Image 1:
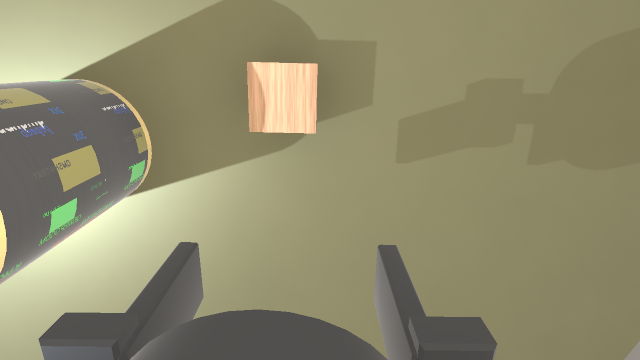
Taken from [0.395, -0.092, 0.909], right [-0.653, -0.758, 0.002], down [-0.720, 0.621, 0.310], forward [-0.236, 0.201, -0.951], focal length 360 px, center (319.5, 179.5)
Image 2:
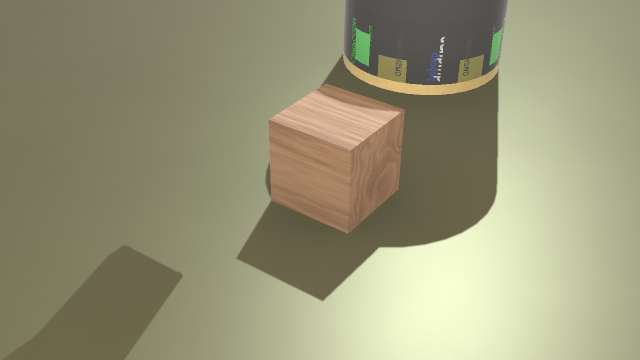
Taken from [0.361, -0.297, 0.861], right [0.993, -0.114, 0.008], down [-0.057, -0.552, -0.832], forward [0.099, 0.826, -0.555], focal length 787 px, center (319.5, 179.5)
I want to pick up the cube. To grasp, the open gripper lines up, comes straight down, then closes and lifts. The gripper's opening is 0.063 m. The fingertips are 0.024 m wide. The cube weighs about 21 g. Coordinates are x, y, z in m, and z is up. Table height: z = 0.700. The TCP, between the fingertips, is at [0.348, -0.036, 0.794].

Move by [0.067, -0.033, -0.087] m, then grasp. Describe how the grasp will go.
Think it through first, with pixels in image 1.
Open fingertips: [204, 62] and [322, 64]
Their height above the table: 0.007 m
Way in: clear.
The fingers overlap it by 0.026 m from their tips.
Width at the pads: 0.033 m
Once gripped, the pads press on it head-on.
Weight: about 21 g
Center of mass: [285, 95], 0.013 m horizontally from the middle of where it's gripped
The pads can hold that.
Answer: It's held firmly, and lifts cleanly.
